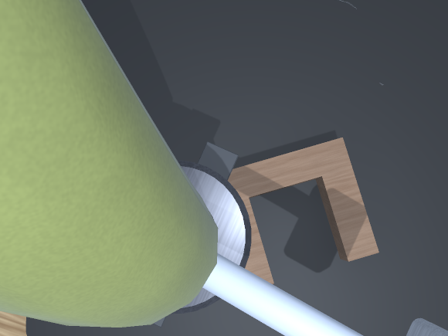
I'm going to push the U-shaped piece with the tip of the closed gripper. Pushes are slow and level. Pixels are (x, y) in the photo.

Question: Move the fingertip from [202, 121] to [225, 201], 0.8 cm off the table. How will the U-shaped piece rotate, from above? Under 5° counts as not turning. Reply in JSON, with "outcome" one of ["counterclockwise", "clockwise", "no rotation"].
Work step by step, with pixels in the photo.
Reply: In the photo, it goes mostly down.
The center of mass is at [288, 204].
The push's line passes left of the center of mass.
Pushing down, left of the center of mass, turns it counterclockwise.
Answer: {"outcome": "counterclockwise"}
